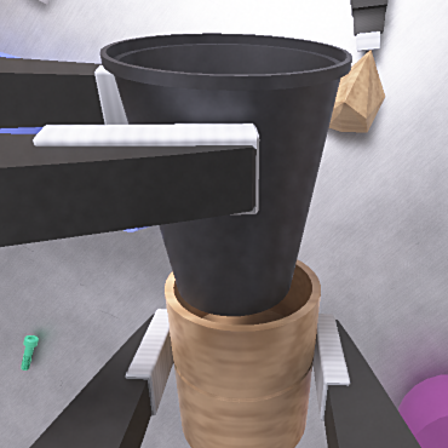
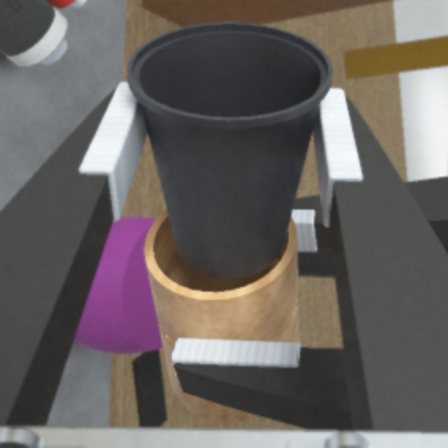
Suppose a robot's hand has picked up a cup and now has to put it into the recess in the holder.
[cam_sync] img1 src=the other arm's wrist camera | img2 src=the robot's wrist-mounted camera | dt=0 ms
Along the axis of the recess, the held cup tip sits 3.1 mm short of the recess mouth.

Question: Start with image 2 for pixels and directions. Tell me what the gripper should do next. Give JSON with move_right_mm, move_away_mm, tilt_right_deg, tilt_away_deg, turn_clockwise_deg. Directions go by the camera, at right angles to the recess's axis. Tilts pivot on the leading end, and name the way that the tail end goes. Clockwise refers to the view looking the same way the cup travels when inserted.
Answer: {"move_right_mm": -2.6, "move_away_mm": 3.1, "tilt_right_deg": -4, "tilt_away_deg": 1, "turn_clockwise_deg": 0}
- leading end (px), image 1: [234, 279]
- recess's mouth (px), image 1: [243, 283]
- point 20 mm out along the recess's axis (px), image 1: [243, 216]
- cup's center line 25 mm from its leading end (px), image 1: [232, 192]
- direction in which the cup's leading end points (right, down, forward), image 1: [-0.03, 0.79, 0.62]
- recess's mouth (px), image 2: [221, 237]
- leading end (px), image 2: [230, 235]
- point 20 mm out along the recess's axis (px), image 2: [215, 181]
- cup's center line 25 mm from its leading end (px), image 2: [230, 163]
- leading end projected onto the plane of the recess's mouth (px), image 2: [231, 243]
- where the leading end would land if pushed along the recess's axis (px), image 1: [234, 289]
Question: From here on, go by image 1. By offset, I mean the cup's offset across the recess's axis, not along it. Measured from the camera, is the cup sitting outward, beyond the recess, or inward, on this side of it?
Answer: Inward
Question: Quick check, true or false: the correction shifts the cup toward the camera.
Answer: False
